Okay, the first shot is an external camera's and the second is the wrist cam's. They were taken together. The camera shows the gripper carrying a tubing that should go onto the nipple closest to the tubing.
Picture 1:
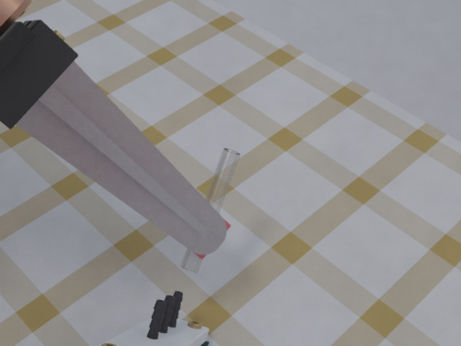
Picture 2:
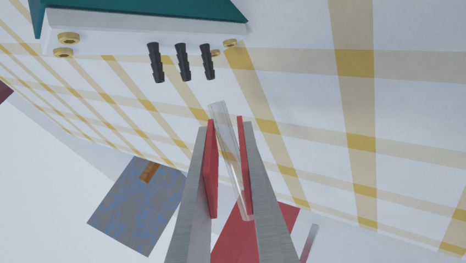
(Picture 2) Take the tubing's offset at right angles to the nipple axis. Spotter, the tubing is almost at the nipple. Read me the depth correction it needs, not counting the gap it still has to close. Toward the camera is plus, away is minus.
+2.0 mm
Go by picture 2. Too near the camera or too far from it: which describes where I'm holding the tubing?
Too far from it.
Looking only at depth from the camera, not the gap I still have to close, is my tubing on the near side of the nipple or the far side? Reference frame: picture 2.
It's on the far side.
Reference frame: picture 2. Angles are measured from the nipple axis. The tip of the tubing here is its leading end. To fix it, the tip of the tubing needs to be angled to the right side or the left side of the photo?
It needs to be angled to the right side.
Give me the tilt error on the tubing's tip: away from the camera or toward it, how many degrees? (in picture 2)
Toward the camera, 9°
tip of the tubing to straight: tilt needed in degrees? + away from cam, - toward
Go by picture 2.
+9°
